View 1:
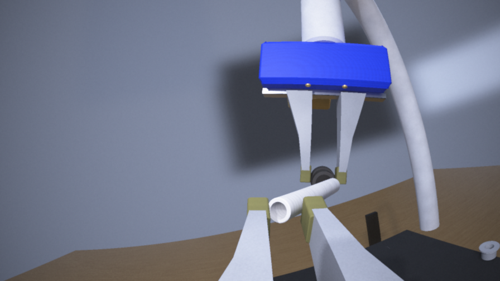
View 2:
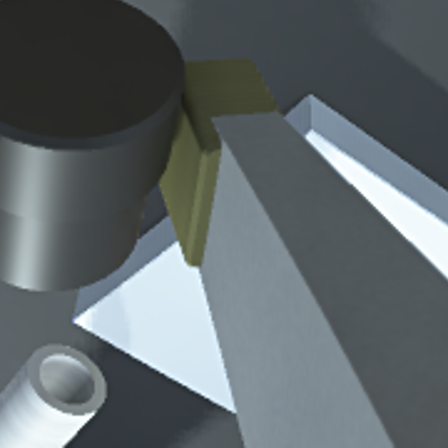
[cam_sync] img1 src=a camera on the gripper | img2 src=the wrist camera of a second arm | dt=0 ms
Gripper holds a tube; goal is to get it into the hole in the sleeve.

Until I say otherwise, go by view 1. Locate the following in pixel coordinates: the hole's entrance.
(323, 182)
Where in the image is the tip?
(332, 185)
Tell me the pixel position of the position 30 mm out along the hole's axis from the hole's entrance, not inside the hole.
(326, 191)
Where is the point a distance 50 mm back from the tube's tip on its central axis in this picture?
(309, 197)
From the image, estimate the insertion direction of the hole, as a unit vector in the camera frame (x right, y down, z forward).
[0.23, -0.03, 0.97]
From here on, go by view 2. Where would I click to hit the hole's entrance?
(48, 218)
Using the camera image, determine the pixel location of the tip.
(67, 379)
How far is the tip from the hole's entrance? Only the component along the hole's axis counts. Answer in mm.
28.6 mm
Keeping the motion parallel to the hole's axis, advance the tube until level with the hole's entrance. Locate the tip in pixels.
(92, 243)
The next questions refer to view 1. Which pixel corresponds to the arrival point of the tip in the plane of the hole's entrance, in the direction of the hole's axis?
(329, 178)
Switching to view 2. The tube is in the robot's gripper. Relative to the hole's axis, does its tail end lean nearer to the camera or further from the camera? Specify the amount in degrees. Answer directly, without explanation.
Nearer, 8 degrees
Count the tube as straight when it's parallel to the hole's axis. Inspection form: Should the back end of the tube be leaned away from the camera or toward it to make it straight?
The back end should be leaned 8° away from the camera.
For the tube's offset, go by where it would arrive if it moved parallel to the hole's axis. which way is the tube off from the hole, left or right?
right
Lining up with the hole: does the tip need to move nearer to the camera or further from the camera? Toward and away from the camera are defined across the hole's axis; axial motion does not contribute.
Further
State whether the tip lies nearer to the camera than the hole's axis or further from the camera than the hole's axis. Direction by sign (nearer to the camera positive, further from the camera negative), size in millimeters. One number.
2.9
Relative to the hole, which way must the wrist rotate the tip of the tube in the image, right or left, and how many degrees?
Left, 21 degrees
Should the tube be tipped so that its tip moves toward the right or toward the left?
Its tip should move toward the left.
